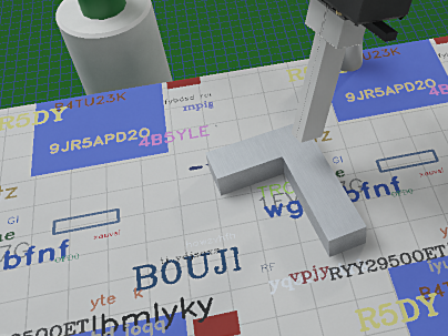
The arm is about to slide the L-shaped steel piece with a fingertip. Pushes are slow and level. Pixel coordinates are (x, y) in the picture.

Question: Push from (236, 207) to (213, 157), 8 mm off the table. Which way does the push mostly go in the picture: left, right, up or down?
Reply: up

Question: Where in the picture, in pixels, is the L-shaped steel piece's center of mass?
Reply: (292, 177)

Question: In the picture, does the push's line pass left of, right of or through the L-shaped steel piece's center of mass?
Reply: Left of it

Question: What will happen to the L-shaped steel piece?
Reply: It slides, and turns clockwise by about 30° (seen from above).
